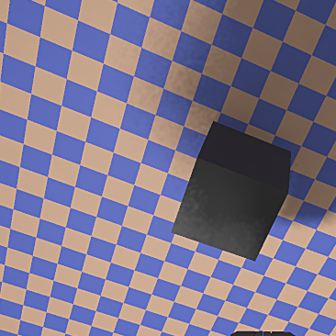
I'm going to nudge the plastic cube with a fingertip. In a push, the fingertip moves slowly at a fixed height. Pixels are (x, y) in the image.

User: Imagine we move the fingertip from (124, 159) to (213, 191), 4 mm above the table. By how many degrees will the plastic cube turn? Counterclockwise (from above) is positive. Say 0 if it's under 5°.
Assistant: 35
